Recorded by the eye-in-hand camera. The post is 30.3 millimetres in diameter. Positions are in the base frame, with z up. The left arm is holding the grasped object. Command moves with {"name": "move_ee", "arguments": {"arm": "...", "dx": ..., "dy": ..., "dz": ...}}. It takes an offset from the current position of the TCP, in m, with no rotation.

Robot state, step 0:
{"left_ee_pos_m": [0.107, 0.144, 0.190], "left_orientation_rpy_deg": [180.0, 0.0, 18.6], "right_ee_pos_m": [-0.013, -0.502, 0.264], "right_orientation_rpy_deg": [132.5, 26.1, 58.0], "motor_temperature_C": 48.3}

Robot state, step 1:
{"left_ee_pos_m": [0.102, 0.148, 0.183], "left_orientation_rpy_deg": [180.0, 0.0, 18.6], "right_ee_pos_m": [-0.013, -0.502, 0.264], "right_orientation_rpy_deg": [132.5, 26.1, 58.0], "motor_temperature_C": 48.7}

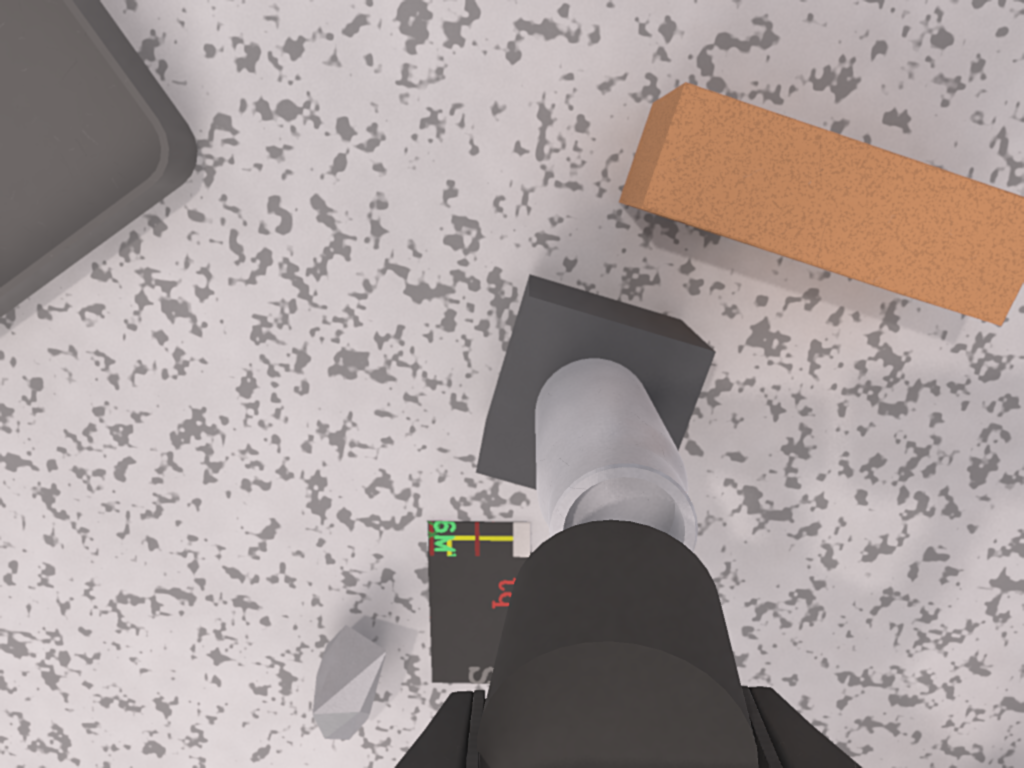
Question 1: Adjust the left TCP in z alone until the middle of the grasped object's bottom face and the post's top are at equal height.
{"name": "move_ee", "arguments": {"arm": "left", "dx": 0.000, "dy": 0.000, "dz": -0.032}}
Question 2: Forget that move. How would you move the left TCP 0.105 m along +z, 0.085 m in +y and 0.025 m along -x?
{"name": "move_ee", "arguments": {"arm": "left", "dx": -0.025, "dy": 0.085, "dz": 0.105}}
